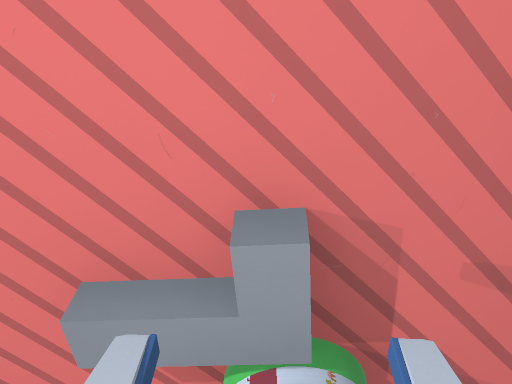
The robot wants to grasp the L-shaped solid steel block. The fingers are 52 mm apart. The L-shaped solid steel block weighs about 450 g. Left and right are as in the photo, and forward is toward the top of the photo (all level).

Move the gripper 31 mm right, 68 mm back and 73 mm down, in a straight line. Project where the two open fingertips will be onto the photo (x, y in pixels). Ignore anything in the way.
(280, 319) and (397, 321)

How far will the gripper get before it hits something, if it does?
About 55 mm
